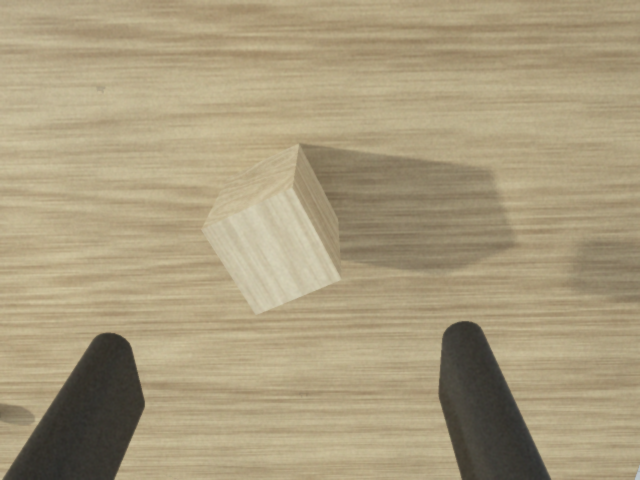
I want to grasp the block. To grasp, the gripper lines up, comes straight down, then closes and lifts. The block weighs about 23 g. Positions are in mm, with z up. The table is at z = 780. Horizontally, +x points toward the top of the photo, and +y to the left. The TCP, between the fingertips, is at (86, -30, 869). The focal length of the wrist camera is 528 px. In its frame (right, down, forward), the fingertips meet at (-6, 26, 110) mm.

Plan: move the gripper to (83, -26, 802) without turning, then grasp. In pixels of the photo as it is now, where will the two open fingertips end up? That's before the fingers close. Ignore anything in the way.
(193, 243) and (385, 236)

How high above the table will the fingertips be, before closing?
22 mm

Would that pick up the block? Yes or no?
Yes

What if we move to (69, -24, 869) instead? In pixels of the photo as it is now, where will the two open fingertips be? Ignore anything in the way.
(126, 432) and (404, 424)

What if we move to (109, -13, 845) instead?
(84, 226) and (352, 216)
